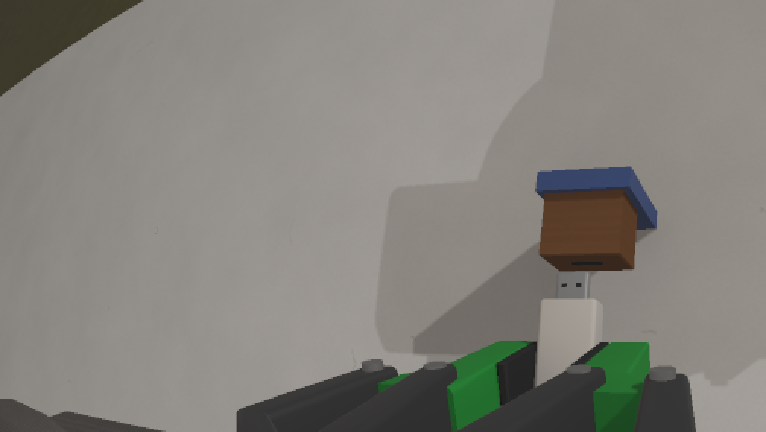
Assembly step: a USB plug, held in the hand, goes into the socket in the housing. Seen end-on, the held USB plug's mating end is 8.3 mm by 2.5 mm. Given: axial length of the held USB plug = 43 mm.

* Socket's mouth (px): (587, 263)
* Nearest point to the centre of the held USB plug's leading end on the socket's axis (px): (585, 284)
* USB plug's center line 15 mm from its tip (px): (569, 336)
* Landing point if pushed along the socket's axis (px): (575, 251)
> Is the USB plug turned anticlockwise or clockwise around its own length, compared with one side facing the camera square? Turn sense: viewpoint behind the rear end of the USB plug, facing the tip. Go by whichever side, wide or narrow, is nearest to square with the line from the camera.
Anticlockwise
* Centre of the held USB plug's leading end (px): (574, 273)
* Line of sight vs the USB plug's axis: 75°
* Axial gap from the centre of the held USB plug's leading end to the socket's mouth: 5.4 mm
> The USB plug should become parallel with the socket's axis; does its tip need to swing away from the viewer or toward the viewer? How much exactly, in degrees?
0°
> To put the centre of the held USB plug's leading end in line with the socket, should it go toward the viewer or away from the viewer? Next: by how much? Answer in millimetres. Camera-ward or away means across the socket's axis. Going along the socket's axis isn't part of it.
10.0 mm away
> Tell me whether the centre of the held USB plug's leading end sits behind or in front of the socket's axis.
In front
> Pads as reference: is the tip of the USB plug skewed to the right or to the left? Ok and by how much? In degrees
0°
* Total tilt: 0°
